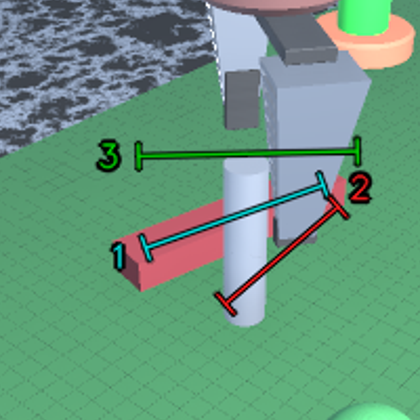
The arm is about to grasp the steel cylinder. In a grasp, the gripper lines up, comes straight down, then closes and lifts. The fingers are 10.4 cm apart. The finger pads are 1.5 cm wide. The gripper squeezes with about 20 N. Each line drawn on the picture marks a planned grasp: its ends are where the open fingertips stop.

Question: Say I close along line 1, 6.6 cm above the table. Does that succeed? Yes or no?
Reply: Yes
